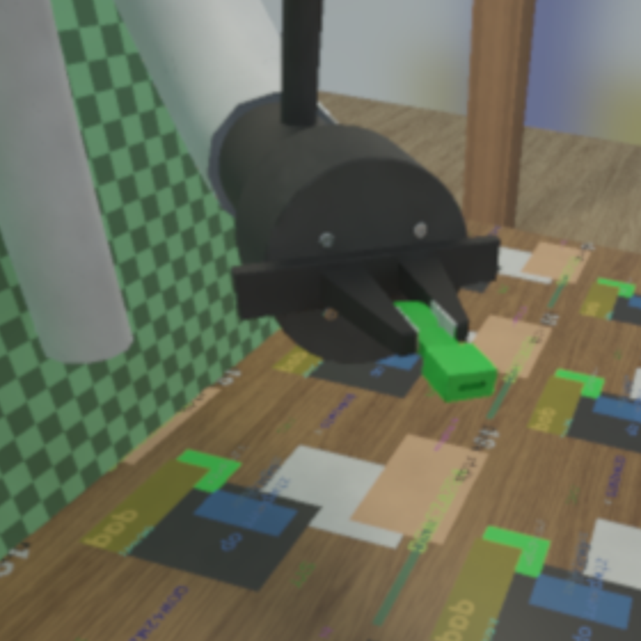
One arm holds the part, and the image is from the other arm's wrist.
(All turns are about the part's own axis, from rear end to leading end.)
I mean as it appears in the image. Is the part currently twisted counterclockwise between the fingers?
no

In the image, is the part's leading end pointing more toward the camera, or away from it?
toward
